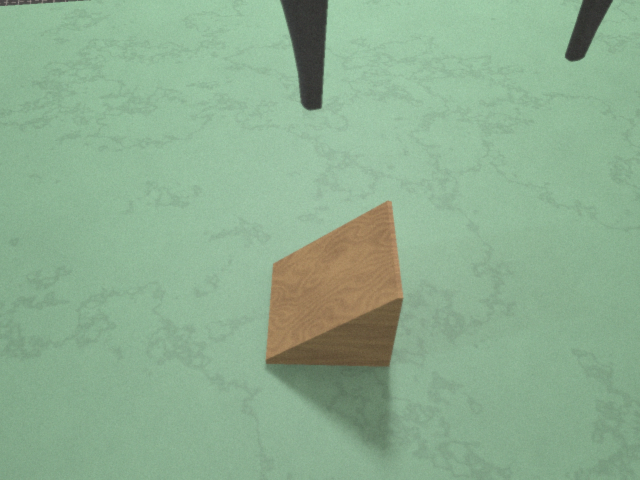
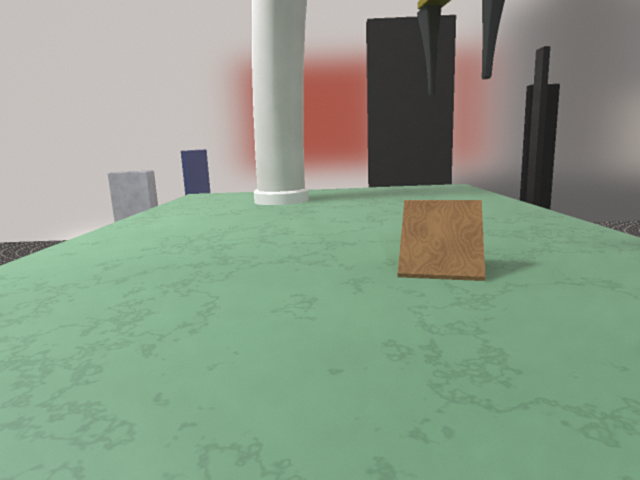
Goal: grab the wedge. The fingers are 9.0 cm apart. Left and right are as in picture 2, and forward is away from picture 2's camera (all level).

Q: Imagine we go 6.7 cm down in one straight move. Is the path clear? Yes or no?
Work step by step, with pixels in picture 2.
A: Path of the gripper's tip: (455, 88) to (452, 178)
Height above the table: 12.9 cm to 6.2 cm
Nothing is in the way.
Answer: Yes
